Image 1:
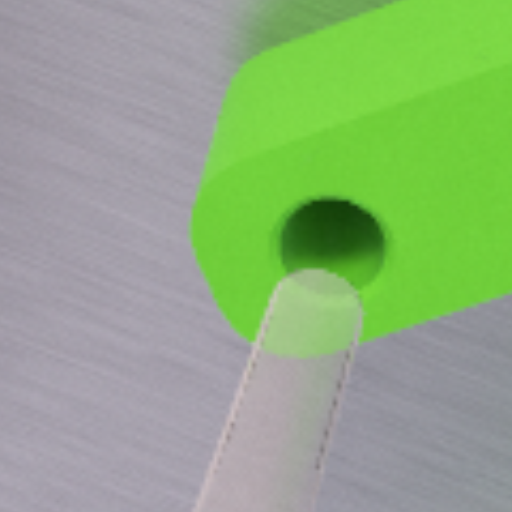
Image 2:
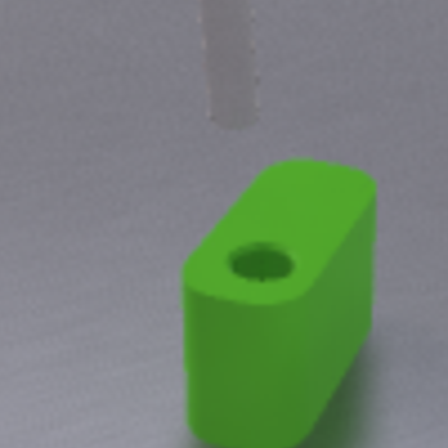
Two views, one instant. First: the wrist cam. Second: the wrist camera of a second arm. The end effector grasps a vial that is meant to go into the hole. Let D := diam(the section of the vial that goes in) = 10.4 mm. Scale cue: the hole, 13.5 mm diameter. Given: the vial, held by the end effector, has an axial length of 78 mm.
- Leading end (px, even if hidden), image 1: (317, 307)
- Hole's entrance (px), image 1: (331, 252)
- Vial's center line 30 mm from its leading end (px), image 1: (273, 449)
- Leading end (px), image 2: (234, 119)
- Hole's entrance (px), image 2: (263, 261)
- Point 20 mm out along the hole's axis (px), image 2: (263, 180)
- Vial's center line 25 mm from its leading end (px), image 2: (225, 11)
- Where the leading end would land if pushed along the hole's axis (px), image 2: (236, 246)
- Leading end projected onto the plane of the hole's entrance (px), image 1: (333, 190)
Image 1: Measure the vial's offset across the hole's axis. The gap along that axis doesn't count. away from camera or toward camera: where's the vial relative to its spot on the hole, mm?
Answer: toward camera, 8 mm
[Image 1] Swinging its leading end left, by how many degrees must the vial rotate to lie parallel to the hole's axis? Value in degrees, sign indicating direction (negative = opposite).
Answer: +5
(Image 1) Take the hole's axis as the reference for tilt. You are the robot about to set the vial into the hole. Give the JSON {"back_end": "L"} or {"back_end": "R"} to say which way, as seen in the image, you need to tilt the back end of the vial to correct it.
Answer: {"back_end": "R"}
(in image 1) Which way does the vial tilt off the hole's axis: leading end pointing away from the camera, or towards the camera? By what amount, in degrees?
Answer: 0 degrees
